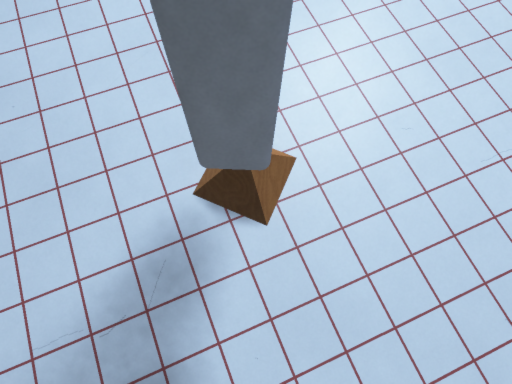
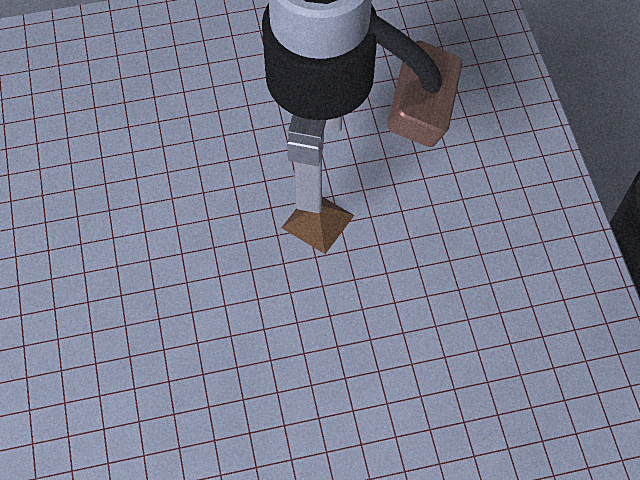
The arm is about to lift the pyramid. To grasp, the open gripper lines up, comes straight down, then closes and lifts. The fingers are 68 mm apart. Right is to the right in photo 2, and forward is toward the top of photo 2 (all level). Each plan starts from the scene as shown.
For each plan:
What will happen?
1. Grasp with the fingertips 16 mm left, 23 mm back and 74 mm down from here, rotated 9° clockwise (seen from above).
A finger hits the pyramid on the way in.
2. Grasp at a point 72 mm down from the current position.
It slips out of the fingers as they lift.
